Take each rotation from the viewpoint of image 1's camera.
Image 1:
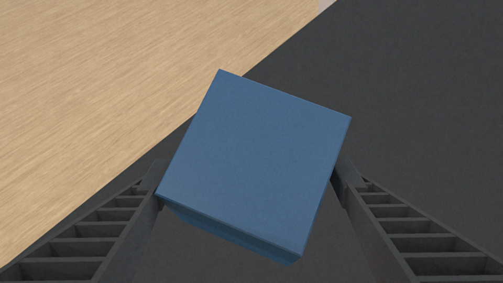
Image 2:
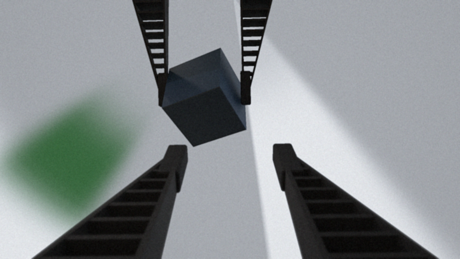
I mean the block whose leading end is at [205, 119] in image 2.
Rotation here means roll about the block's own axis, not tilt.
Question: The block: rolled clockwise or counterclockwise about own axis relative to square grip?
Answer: Clockwise

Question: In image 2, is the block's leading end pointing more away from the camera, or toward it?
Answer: Toward

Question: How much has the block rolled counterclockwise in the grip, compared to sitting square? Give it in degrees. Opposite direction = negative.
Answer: -23
